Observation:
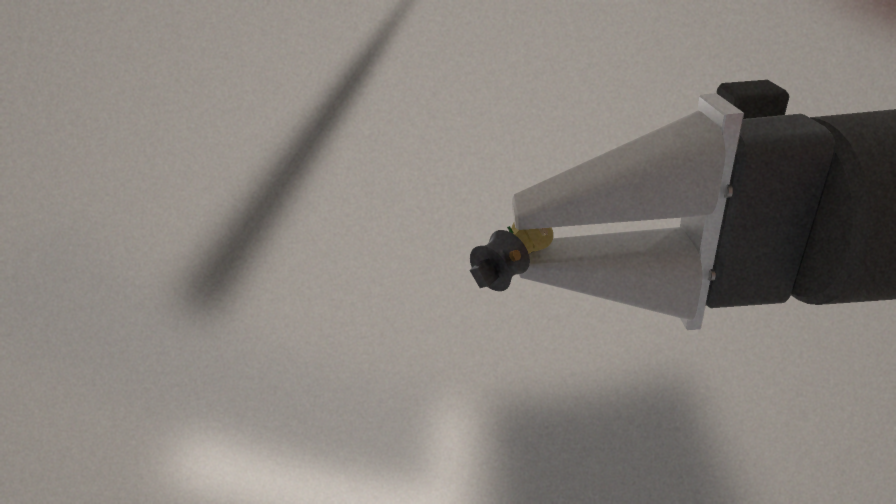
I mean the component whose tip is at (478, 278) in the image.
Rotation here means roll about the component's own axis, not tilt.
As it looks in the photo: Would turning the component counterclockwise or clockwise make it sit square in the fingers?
Clockwise
